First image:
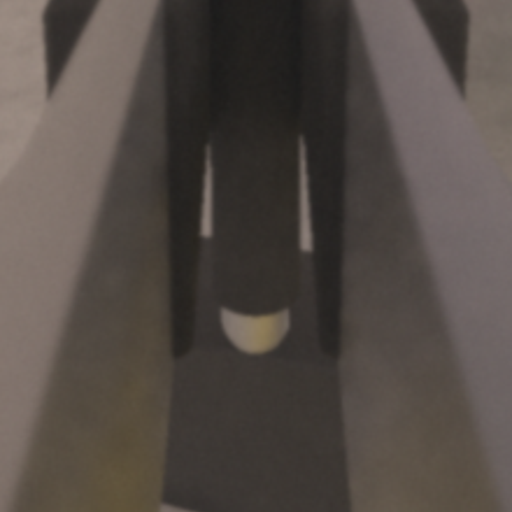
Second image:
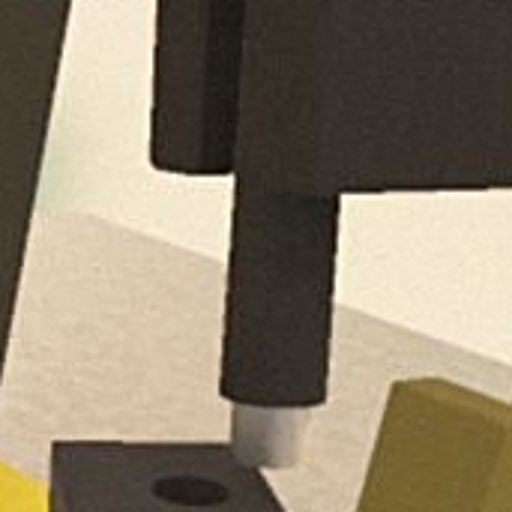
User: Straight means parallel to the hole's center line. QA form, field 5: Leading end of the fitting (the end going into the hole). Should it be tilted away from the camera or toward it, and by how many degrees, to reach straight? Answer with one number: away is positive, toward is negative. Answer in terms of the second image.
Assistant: 4°

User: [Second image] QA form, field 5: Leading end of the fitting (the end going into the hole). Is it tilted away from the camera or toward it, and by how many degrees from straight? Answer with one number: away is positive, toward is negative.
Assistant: -4°

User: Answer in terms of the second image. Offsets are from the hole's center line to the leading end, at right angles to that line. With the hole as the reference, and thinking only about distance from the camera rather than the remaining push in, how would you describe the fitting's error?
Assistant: Further from the camera than the target

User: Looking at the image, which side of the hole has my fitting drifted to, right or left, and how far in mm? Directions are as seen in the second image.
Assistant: Right, 5.6 mm

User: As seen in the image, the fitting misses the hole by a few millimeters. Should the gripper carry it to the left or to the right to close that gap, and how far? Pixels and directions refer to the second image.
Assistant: To the left, 5.6 mm

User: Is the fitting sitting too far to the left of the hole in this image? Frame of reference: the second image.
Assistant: No
